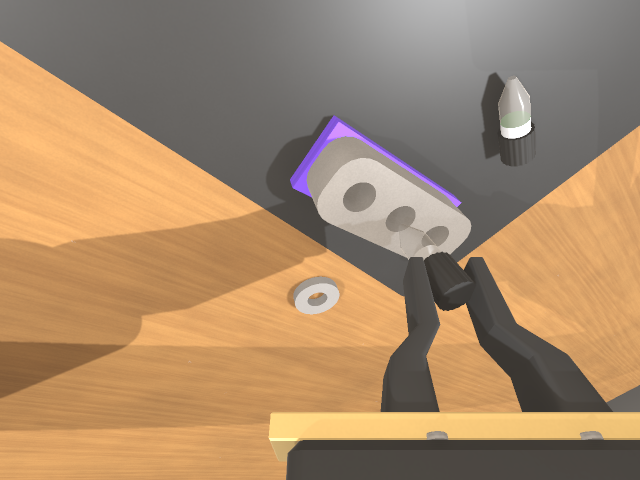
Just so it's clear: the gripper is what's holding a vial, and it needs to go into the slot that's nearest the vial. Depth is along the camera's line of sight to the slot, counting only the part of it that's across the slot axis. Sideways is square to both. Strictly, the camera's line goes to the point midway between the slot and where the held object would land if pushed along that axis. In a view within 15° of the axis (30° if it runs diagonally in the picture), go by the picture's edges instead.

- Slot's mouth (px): (400, 219)
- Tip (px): (401, 226)
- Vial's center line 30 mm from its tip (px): (442, 277)
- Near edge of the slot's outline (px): (394, 209)
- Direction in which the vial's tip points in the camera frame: [-0.30, -0.62, 0.72]
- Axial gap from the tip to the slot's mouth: 1.5 mm
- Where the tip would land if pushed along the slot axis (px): (399, 224)
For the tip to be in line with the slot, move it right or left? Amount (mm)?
Right, 1.4 mm
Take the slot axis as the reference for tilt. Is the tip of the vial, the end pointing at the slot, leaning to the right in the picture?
No
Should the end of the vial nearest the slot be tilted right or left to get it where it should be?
right
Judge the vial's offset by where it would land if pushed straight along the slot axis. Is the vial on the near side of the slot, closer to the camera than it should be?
No
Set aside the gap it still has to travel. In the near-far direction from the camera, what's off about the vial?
It's too far from the camera.
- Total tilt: 4 degrees
